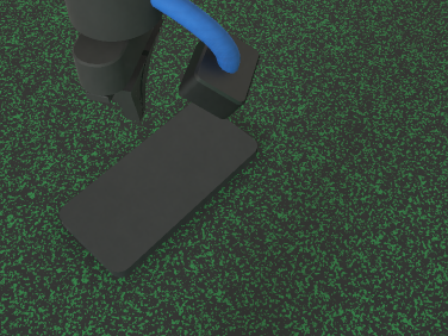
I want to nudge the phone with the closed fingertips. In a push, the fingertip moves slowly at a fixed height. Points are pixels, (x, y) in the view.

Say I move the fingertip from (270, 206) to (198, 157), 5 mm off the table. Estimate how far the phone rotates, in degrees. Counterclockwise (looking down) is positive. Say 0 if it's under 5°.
21
